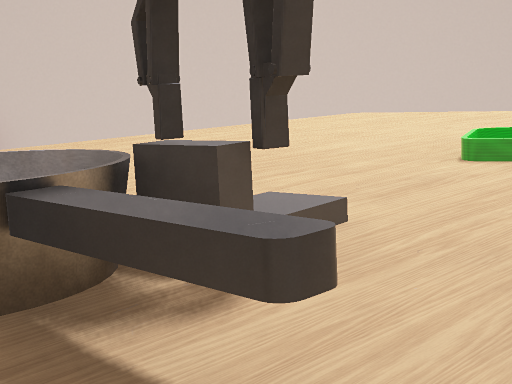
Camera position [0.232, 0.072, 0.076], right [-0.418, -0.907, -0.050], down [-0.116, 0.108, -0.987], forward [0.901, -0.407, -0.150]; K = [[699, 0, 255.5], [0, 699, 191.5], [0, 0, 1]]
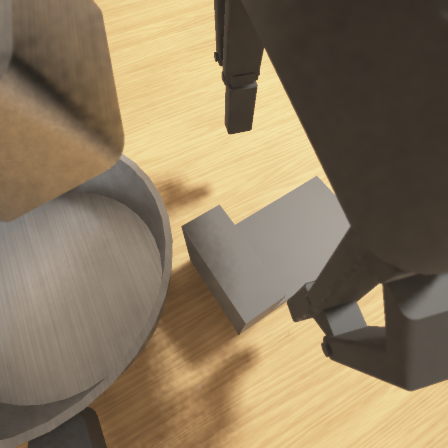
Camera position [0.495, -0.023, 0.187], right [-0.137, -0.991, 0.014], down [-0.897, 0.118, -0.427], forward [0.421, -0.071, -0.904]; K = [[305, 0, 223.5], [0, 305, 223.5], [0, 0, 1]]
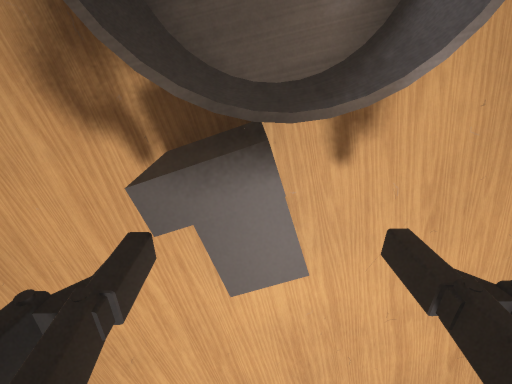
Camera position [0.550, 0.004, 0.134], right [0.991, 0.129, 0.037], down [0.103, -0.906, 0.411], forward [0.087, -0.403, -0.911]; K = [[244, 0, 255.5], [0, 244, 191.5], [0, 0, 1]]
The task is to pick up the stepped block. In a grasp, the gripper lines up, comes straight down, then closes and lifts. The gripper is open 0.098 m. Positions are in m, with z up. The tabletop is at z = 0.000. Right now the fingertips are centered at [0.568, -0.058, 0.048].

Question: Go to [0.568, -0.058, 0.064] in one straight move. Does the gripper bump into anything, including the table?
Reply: No.
